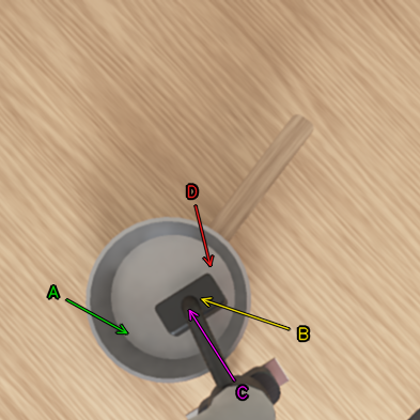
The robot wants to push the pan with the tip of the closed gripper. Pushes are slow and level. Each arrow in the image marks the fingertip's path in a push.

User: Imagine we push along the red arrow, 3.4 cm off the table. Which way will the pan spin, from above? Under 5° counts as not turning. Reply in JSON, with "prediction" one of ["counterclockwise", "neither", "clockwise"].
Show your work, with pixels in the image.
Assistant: The push goes from (195, 205) to (210, 265).
In the image, it goes mostly down.
The center of mass is at (176, 291).
The push's line passes right of the center of mass.
Pushing down, right of the center of mass, turns it clockwise.
Answer: {"prediction": "clockwise"}
